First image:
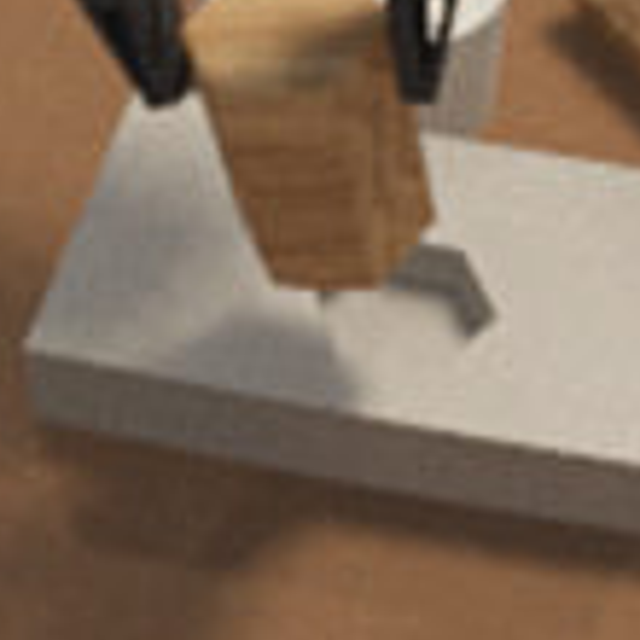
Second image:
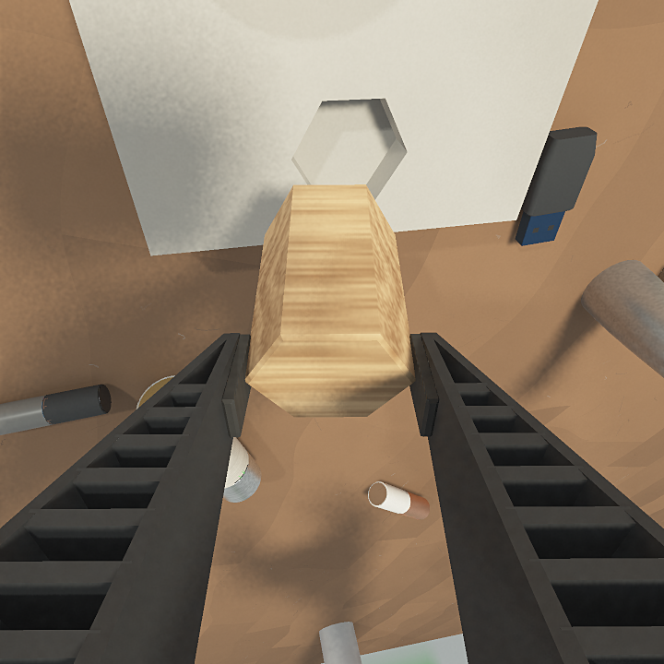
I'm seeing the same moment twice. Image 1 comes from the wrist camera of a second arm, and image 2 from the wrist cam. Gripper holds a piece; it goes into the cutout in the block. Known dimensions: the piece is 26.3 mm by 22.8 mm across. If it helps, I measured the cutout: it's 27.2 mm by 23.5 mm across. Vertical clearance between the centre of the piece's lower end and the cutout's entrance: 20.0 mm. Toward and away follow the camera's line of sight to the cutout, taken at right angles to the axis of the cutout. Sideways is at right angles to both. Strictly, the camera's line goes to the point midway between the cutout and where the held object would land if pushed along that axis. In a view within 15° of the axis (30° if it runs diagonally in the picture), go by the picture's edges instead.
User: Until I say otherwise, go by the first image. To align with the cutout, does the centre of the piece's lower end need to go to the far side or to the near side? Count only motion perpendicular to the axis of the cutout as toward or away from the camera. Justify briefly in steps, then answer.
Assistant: The first image: leading end at [339, 222], cutout at [403, 300]
The second image: leading end at [329, 232], cutout at [350, 155]
Let g be the gap along the axis, d the offset away from the first image's camera, and s the offset to the right in the first image
s ≈ -9.7 mm
In the first image it looks 9.0 mm out along the axis: 0.67 g + 0.74 d + 0.02 s = 9.0
In the second image it looks 10.0 mm out along the axis: 0.46 g - 0.79 d + 0.39 s = 10.0
Solving: g = 20.1 mm, d = -5.8 mm
Final answer: Far side
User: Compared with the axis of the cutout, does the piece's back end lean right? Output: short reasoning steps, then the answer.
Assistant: Leading end at [339, 222]
30 mm back along its center line: [294, 59]
If it were straight, that would be at [351, 44]
The difference has a component of 55.6 px left
At about 8.5 px/mm, that's 55.6 / 8.5 = 6.5 mm
Its back end leans asin(6.5 / 30) = 13° that way, so its leading end points right
Final answer: No
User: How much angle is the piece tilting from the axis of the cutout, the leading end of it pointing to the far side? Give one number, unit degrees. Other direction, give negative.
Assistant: 5
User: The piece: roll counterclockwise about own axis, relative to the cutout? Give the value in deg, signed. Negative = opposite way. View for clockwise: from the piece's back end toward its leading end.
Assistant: 2
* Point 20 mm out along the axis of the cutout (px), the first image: [415, 199]
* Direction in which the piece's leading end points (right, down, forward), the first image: [0.22, 0.71, 0.67]
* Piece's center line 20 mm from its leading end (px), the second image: [330, 306]
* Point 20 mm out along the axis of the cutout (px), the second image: [375, 198]
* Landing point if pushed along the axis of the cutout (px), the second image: [311, 186]
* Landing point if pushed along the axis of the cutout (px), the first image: [331, 323]
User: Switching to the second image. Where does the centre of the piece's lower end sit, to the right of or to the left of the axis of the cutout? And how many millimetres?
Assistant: 11.0 mm left
